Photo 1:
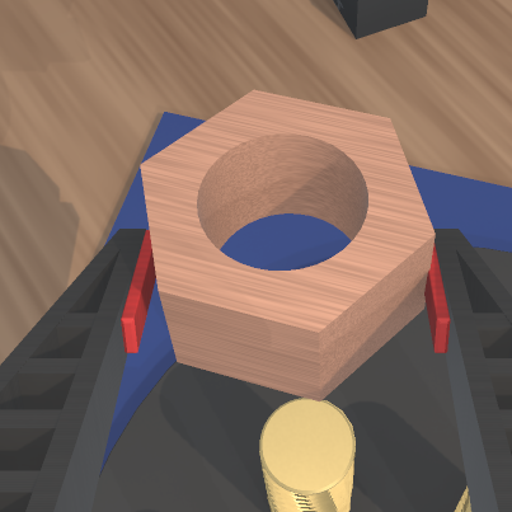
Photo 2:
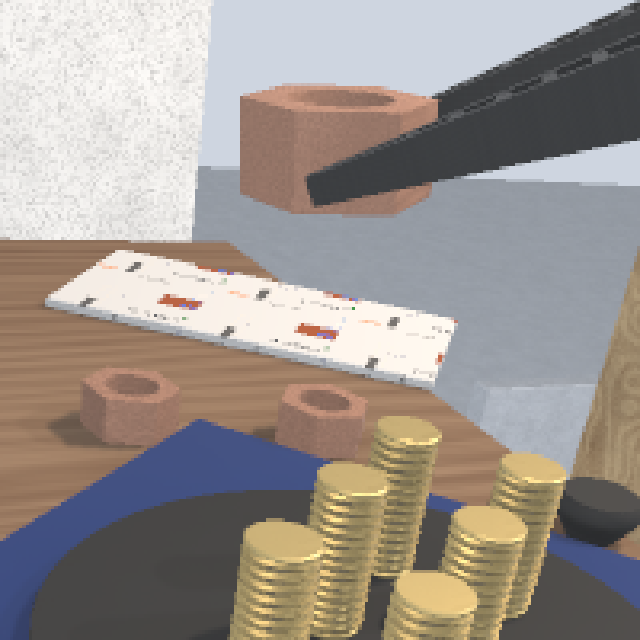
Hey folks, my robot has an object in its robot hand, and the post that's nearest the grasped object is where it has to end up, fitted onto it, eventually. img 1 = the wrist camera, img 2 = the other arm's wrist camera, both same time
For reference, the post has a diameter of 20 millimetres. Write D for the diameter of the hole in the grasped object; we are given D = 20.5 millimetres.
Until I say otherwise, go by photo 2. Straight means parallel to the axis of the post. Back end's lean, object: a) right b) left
b
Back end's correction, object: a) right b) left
a
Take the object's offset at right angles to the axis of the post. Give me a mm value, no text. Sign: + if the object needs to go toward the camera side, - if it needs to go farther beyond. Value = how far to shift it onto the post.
-1.8
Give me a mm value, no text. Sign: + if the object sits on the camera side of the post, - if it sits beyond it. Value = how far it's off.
1.8
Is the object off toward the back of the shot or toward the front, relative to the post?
Toward the front
